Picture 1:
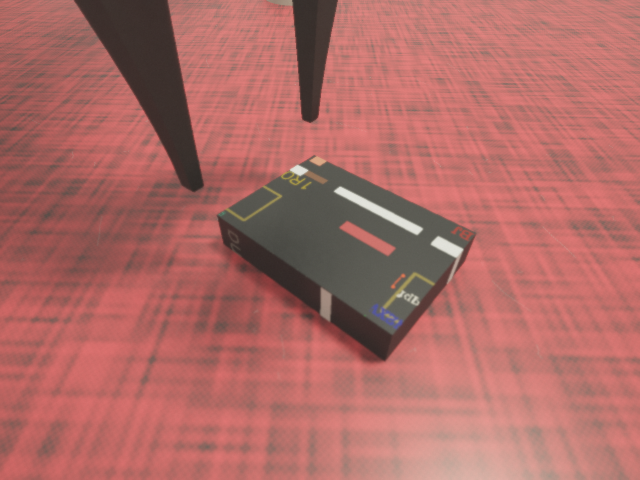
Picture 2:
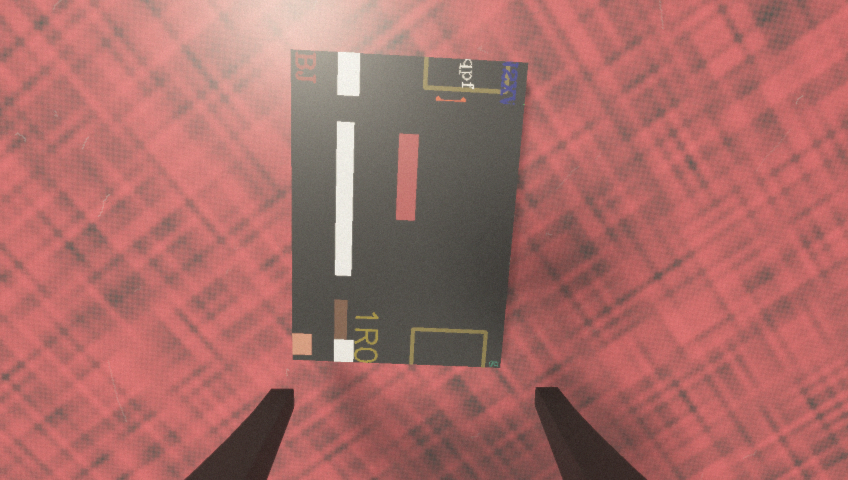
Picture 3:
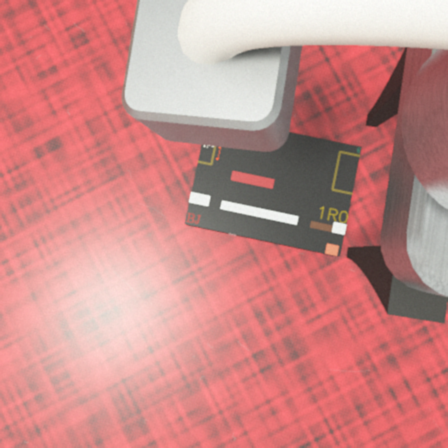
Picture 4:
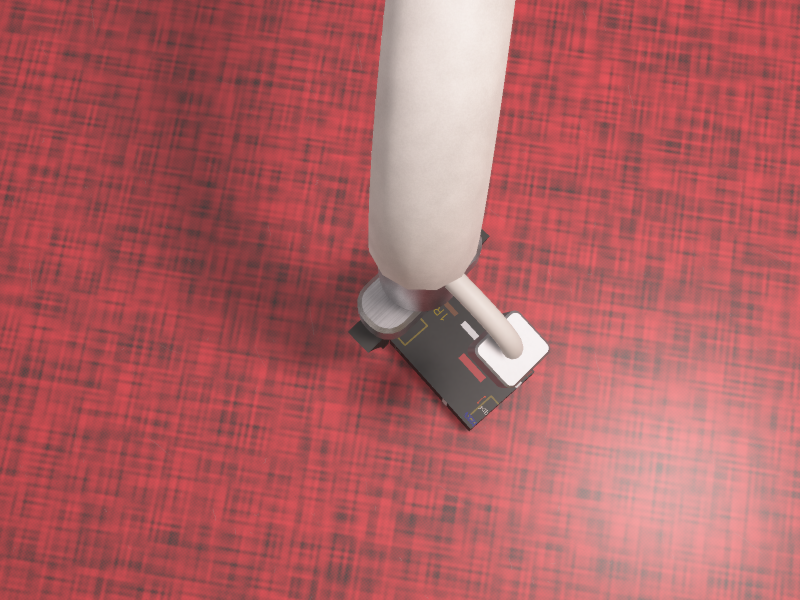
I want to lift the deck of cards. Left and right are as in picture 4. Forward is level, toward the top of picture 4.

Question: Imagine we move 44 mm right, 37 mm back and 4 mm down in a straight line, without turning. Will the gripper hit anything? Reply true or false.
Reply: false
